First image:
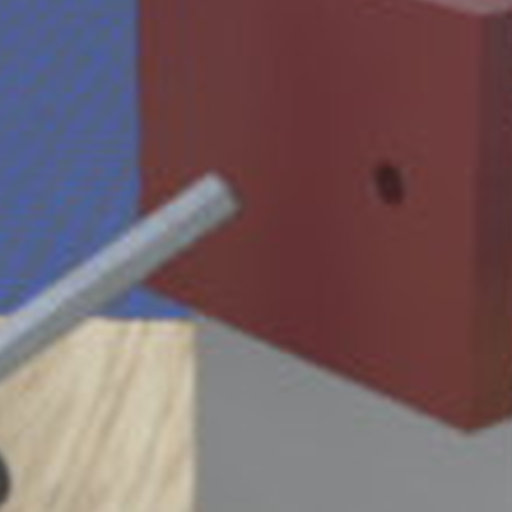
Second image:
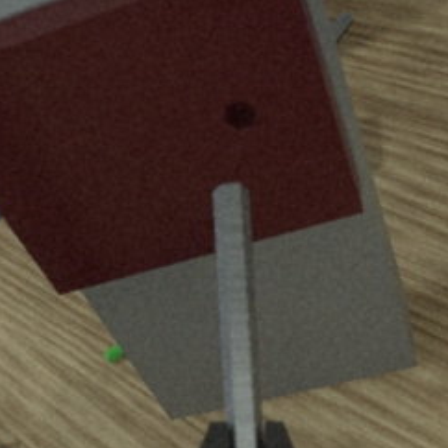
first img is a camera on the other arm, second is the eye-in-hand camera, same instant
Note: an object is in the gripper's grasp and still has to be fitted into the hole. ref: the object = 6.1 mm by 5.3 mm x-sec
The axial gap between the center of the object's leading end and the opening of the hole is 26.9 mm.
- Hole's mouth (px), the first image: (386, 186)
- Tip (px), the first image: (223, 192)
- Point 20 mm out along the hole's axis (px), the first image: (268, 217)
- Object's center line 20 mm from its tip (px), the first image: (94, 285)
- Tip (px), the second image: (230, 189)
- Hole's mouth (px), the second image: (240, 117)
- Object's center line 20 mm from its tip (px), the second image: (237, 300)
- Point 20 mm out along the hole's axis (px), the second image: (240, 184)
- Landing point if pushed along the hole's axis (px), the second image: (231, 96)
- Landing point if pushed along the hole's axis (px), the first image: (386, 152)
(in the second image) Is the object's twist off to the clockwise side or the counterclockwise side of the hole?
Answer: clockwise
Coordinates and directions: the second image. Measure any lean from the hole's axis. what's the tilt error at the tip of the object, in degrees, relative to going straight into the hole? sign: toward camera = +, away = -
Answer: +25°
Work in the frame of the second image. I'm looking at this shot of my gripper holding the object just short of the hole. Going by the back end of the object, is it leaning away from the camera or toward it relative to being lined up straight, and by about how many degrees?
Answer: Away from the camera, 25°
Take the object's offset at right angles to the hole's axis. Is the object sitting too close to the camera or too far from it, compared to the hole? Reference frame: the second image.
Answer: Too close
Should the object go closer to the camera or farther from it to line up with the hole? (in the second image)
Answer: Farther
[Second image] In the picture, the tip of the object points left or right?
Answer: left
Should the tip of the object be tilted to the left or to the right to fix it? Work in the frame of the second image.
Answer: The tip should be tilted to the right.
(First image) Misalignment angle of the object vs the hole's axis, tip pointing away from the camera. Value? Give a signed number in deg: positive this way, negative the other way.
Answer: -16
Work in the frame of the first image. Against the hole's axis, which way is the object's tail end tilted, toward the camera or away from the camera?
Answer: Away
